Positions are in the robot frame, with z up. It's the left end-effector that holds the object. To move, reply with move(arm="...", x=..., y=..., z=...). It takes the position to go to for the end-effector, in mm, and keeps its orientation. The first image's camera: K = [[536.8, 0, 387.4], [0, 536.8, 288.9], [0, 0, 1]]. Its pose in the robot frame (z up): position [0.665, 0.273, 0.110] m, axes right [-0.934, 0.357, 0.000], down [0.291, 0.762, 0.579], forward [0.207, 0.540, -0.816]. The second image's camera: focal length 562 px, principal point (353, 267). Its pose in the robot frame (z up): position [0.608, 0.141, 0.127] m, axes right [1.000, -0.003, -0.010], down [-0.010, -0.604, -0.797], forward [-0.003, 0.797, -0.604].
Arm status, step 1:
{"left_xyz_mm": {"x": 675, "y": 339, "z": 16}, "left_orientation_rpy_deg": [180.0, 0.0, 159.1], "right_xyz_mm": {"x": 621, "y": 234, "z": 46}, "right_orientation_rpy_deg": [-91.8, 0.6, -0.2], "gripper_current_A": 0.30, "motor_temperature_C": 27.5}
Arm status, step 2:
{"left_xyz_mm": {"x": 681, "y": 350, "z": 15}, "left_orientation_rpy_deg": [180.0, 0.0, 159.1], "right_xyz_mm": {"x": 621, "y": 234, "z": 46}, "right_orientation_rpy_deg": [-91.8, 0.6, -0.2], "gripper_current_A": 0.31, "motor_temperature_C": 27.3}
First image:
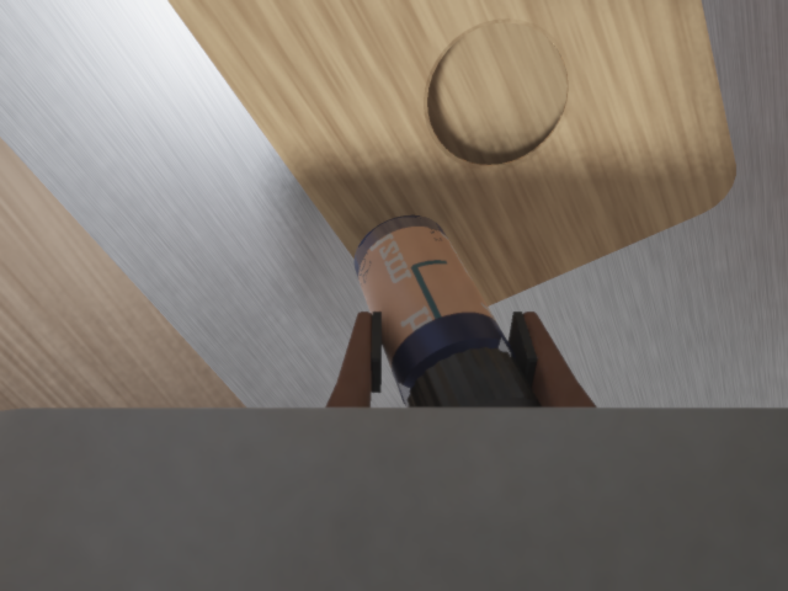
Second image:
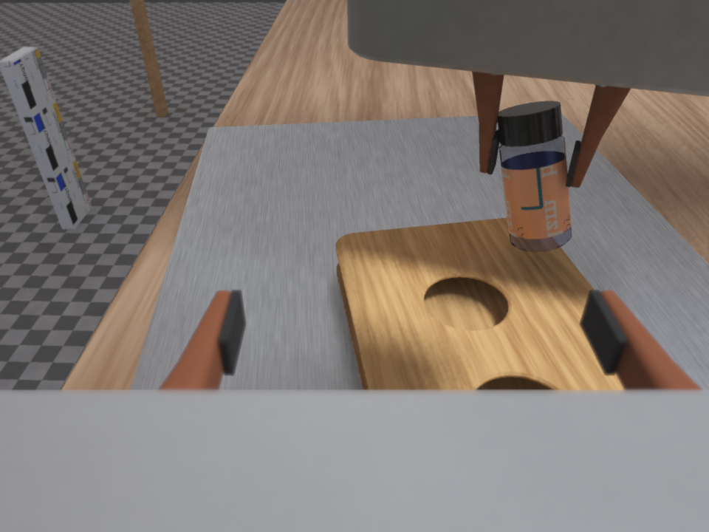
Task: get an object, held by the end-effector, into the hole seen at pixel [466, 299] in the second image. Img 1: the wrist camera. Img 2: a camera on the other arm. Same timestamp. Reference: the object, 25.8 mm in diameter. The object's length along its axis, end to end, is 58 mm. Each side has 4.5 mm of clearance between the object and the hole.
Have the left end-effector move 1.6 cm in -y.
move(arm="left", x=681, y=334, z=15)

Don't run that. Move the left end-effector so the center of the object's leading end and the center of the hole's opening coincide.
move(arm="left", x=645, y=325, z=4)

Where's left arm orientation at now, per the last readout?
[180.0, 0.0, 159.1]
